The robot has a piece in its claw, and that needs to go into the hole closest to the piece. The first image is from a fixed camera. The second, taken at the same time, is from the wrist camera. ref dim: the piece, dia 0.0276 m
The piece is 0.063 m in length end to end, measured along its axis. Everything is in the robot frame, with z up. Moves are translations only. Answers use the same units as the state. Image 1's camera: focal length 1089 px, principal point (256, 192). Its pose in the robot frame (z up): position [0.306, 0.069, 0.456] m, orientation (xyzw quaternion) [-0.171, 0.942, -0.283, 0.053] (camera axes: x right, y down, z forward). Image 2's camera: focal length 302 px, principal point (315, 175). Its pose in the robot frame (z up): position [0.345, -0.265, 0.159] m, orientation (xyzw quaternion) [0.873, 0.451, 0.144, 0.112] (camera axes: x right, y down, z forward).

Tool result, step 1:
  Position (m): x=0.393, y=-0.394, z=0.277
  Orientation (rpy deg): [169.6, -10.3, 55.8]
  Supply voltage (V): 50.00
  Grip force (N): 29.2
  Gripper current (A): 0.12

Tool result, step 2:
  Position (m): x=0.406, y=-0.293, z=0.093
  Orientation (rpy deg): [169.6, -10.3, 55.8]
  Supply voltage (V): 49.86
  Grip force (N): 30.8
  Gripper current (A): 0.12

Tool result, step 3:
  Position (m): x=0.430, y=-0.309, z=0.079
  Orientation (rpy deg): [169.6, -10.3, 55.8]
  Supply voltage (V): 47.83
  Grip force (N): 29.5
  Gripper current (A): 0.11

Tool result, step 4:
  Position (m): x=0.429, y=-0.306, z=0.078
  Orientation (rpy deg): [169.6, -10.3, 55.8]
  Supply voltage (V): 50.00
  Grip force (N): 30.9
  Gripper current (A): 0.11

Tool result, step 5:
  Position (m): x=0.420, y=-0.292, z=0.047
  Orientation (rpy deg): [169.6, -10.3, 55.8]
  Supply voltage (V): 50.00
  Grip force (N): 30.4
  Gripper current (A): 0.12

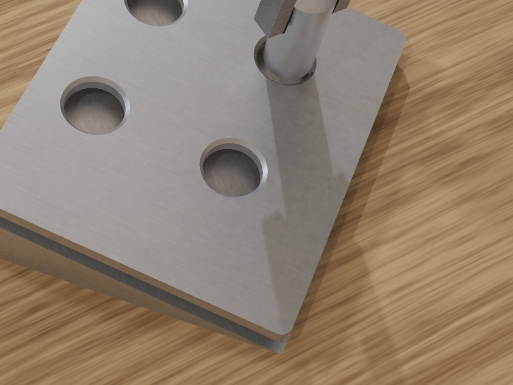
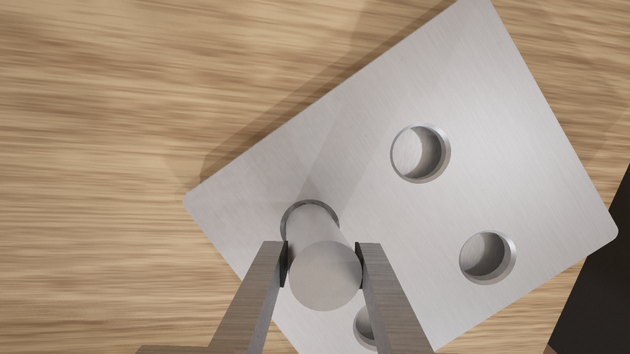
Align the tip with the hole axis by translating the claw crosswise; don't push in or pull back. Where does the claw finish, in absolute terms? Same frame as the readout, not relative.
x=0.421, y=-0.293, z=0.047

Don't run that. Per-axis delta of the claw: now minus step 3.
x=-0.010, y=0.017, z=-0.032
